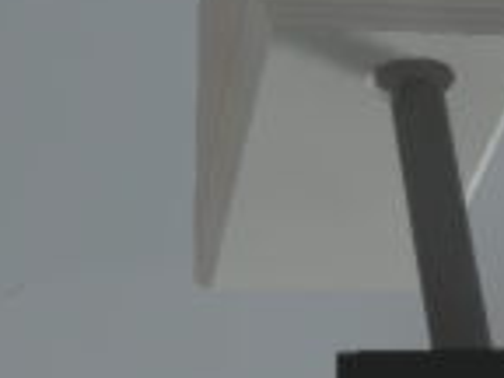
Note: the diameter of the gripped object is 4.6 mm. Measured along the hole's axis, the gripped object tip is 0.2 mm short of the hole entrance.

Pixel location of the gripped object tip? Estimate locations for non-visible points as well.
[414, 80]
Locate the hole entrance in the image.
[410, 80]
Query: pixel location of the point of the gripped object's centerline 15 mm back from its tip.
[445, 254]
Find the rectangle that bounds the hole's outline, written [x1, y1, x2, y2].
[372, 60, 448, 99]
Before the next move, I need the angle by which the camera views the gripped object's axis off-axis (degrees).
65°
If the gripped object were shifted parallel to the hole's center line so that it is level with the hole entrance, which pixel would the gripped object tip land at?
[413, 78]
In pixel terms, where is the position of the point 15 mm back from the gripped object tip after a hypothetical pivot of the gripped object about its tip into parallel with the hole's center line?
[428, 250]
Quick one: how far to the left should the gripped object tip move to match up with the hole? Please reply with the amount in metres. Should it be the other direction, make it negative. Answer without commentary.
0.000
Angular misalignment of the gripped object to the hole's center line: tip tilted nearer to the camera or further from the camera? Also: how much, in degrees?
Nearer, 5°
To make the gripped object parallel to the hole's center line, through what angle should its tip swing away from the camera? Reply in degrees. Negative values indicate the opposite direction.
+5
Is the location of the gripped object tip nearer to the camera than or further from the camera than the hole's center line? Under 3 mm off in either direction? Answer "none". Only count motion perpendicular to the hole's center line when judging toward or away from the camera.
none
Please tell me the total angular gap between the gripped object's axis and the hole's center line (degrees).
7°
